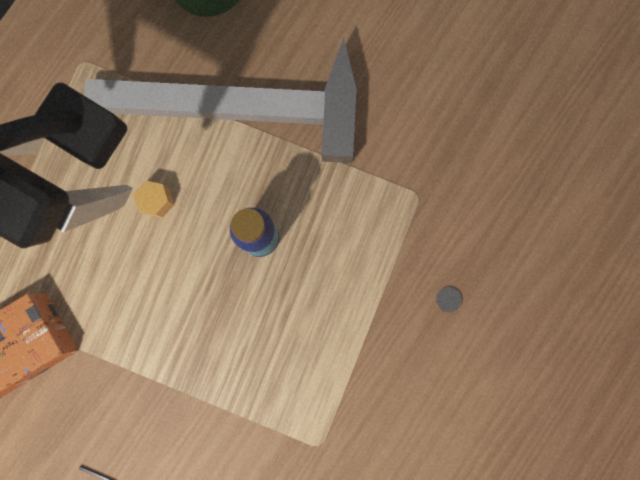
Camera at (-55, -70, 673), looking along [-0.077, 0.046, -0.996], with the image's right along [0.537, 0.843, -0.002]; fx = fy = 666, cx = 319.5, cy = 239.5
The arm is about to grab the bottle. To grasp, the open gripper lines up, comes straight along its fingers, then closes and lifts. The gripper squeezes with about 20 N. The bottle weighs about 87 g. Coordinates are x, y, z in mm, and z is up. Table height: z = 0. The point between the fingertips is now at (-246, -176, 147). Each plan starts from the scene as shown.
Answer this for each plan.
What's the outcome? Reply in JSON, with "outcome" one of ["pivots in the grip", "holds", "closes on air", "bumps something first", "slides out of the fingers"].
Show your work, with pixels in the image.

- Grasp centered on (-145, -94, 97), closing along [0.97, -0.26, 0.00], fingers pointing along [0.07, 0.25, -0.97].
Open fingertips: (230, 185) and (256, 269)
Their height above the table: 97 mm
Way in: clear.
The fingers overlap it by 20 mm from their tips.
Width at the pads: 27 mm
Once gripped, the pads press on it head-on.
Weight: about 87 g
Center of mass: (254, 232)
The pads can hold that.
Answer: {"outcome": "holds"}

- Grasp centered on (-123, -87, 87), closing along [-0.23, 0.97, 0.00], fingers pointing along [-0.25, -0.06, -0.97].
Open fingertips: (233, 275) and (294, 213)
Their height above the table: 87 mm
Way in: clear.
The fingers overlap it by 11 mm from their tips.
They meet a corner or a slope.
That's too steep for friction to hold.
Answer: {"outcome": "slides out of the fingers"}
